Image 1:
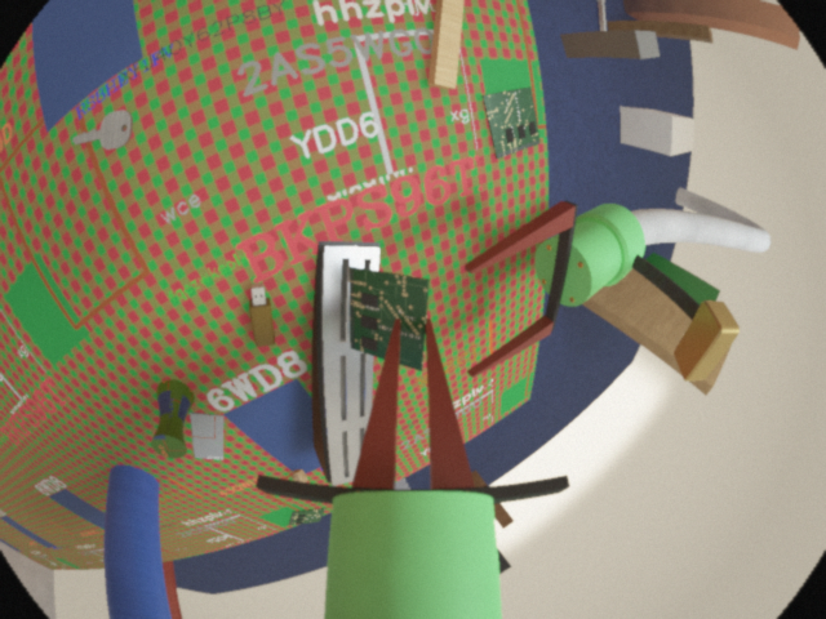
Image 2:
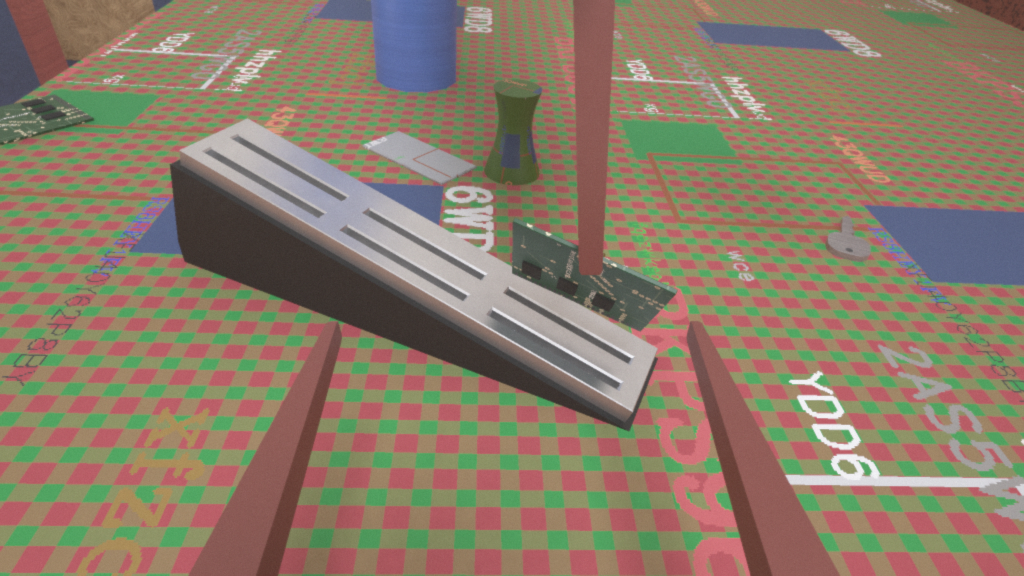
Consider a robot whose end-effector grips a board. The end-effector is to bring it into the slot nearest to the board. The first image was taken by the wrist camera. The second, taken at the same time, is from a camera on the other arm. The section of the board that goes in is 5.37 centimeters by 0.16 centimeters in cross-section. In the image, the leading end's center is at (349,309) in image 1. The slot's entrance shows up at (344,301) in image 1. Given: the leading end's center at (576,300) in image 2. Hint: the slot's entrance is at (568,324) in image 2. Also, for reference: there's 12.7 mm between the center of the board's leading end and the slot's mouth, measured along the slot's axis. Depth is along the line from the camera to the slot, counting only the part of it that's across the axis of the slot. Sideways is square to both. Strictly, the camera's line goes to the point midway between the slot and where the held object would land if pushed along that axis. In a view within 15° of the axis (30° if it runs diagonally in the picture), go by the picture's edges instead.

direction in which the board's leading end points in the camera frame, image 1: [-0.88, -0.20, 0.42]
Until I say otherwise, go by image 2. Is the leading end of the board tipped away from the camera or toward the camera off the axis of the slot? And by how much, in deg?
33.4° away
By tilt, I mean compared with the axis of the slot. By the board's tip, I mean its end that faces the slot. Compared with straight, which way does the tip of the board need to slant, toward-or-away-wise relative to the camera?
Toward the camera
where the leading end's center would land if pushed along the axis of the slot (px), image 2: (564,322)
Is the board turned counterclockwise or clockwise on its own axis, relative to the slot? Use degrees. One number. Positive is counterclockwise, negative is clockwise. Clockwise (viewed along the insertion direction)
4.7
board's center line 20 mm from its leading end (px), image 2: (582,285)
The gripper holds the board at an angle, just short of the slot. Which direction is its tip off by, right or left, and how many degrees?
Right, 1.6 degrees
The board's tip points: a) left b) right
b
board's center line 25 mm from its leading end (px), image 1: (383,317)
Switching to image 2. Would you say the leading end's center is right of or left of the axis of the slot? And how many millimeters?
2 mm left
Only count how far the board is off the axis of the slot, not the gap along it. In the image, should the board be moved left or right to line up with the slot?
Right
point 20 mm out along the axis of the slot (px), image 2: (587,290)
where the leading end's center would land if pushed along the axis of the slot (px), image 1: (344,304)
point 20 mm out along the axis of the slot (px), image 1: (353,309)
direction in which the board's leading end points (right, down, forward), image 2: [-0.01, 0.26, 0.97]
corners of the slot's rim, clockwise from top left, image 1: (342,259), (348,259), (346,341), (340,341)
